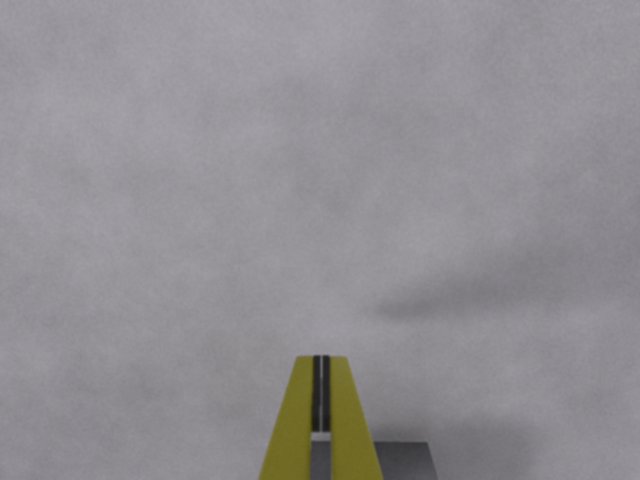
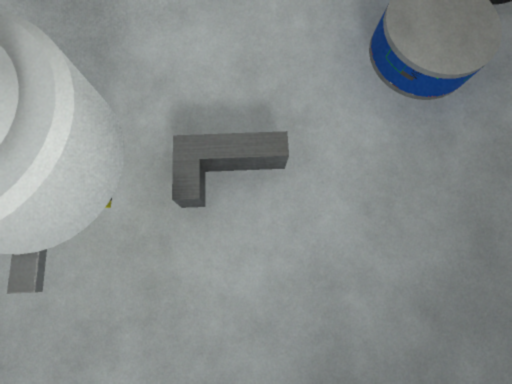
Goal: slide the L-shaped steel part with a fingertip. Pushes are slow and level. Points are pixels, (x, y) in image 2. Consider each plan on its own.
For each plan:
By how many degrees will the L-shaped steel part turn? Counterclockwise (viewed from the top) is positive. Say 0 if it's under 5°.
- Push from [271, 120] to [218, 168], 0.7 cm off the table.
-22
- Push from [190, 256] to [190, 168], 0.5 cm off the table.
-31
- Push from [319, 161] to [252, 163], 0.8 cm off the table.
0
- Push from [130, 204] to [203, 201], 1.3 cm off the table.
16
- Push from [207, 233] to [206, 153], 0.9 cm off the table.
-32
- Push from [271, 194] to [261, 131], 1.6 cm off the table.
35
